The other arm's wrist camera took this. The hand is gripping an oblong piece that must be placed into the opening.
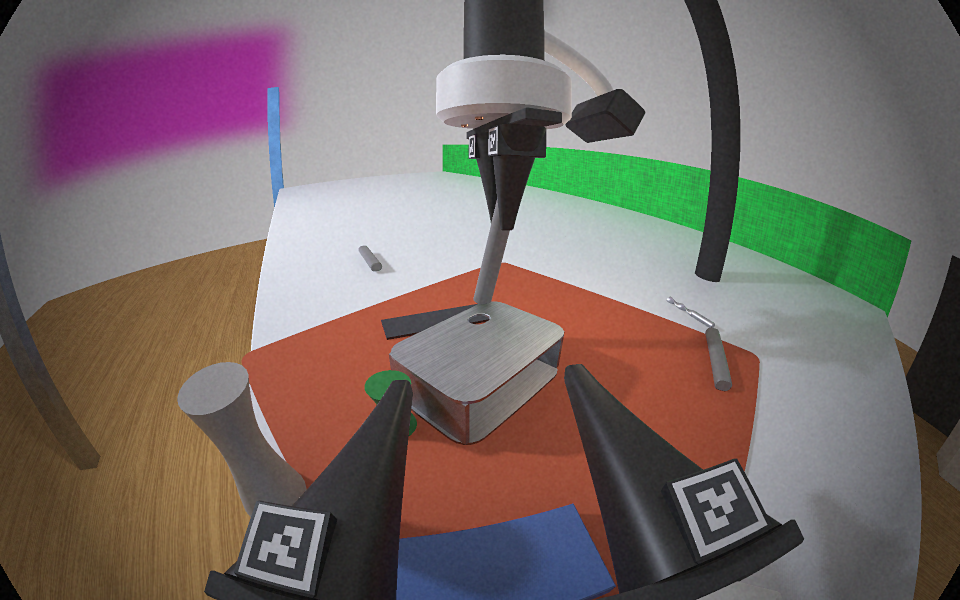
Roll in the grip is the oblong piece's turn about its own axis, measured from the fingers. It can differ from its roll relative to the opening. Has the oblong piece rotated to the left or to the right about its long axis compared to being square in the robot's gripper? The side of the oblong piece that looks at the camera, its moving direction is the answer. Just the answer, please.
right
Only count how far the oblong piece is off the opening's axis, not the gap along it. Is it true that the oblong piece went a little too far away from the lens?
Yes
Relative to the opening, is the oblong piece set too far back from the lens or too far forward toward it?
Too far back from the lens, 24.4 mm.
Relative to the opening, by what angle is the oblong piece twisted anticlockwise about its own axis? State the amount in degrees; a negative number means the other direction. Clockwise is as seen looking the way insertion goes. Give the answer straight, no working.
-10
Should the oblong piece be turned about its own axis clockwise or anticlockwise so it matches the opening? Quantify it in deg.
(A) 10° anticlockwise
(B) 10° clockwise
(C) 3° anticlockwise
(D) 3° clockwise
A
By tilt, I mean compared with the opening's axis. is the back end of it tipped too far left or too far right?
right
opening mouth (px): (479, 318)
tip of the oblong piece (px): (482, 301)
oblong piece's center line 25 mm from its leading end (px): (489, 270)
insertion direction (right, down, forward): [-0.02, 0.90, 0.43]
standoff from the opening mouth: 1.2 mm
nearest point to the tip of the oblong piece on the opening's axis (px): (479, 317)
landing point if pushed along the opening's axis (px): (482, 302)
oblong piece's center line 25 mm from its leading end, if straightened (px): (483, 268)
